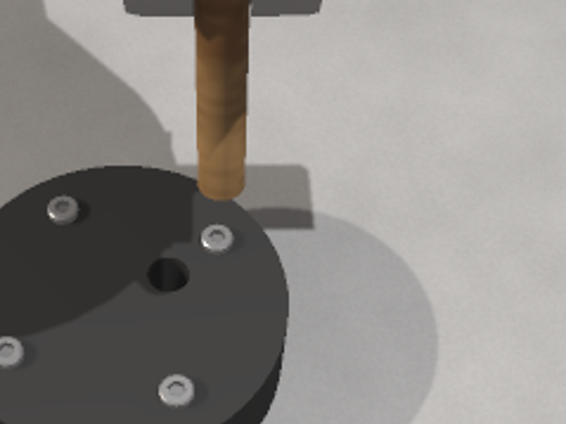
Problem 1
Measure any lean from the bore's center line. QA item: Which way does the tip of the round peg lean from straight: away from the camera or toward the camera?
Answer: The tip leans 5° toward the camera.
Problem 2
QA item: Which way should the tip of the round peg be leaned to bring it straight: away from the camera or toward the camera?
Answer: The tip should be leaned 5° away from the camera.
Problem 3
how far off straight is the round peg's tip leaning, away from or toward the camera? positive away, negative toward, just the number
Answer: -5°
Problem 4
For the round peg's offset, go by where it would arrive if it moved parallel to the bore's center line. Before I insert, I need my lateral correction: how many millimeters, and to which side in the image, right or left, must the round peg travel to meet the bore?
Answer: 8 mm, left
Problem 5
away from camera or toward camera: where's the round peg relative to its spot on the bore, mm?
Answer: toward camera, 9 mm
